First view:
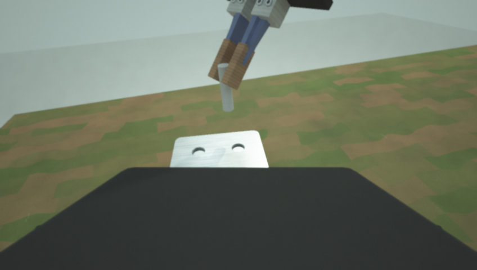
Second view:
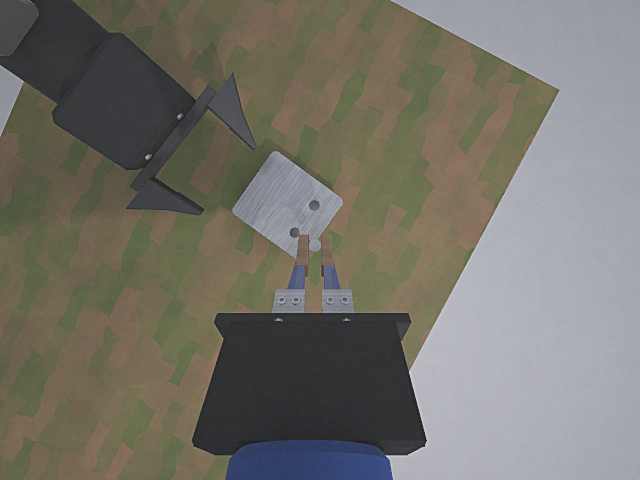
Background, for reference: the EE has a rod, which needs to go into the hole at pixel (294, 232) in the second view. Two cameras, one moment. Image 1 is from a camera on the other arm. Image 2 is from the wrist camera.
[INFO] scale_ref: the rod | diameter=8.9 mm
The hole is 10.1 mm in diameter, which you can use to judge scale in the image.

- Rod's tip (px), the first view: [228, 108]
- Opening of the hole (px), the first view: [238, 147]
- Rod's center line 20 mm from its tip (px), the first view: [225, 86]
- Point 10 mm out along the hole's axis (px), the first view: [237, 137]
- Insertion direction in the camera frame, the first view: [0.04, 0.80, 0.60]
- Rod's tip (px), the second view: [314, 243]
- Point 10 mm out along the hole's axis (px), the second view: [293, 232]
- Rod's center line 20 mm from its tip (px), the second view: [314, 244]
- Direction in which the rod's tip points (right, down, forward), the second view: [-0.02, -0.03, 1.00]
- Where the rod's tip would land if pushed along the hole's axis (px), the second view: [315, 241]
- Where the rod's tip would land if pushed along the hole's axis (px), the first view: [230, 132]
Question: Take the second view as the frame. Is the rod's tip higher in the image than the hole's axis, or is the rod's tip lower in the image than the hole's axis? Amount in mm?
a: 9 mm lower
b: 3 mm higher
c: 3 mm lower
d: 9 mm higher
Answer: a
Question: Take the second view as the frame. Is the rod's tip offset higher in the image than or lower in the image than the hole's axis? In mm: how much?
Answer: Lower, 9 mm
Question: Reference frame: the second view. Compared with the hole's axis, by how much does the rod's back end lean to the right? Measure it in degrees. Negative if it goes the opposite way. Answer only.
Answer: +1
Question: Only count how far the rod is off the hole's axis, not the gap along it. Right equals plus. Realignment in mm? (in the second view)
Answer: -20 mm
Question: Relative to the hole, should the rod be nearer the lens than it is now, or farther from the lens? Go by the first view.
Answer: Nearer
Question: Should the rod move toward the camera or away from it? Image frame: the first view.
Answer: toward
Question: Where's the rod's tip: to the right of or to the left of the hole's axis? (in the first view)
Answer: Left
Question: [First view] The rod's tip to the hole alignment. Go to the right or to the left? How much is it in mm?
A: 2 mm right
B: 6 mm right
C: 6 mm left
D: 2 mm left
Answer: B
